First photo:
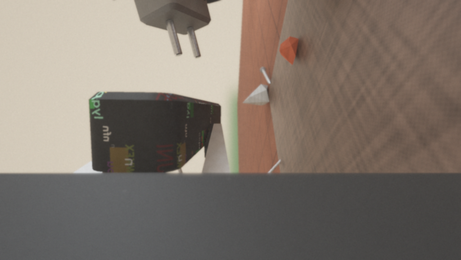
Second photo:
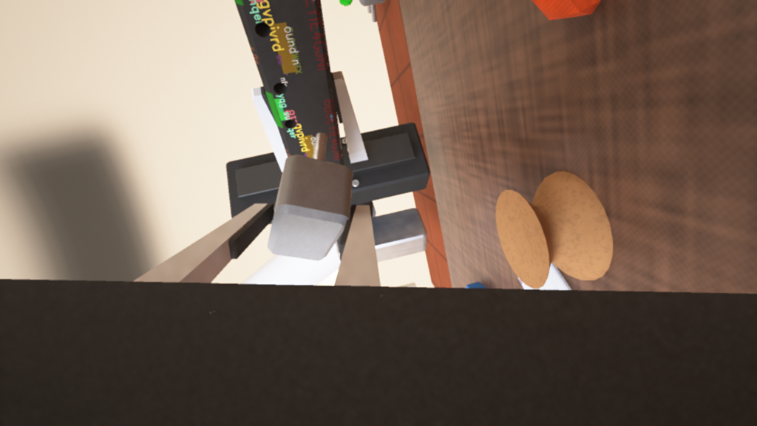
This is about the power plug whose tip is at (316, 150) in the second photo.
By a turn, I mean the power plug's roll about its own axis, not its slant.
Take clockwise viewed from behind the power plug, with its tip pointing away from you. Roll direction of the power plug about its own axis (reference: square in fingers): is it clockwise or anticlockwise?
clockwise
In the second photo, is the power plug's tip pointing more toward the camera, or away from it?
away
